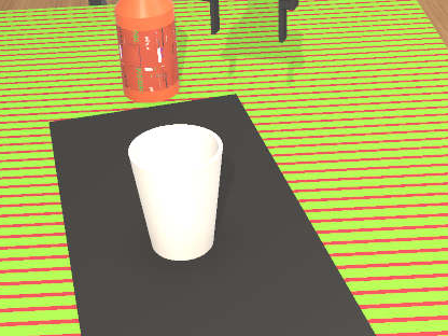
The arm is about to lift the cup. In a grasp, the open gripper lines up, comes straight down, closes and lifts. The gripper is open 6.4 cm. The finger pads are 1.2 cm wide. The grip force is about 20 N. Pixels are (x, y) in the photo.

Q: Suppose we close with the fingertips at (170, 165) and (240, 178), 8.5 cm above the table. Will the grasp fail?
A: No
